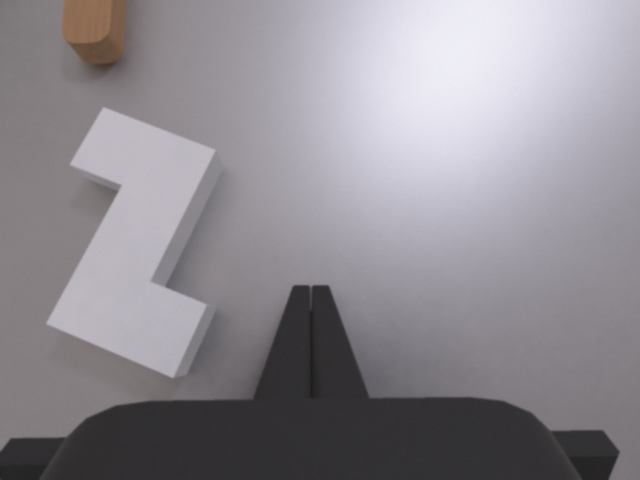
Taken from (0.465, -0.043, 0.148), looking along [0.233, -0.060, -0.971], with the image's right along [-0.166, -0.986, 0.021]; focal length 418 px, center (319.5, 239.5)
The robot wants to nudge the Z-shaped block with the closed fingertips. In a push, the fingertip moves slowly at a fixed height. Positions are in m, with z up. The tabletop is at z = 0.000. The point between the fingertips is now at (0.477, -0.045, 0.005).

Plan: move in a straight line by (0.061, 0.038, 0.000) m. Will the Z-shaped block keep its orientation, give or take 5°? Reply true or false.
false
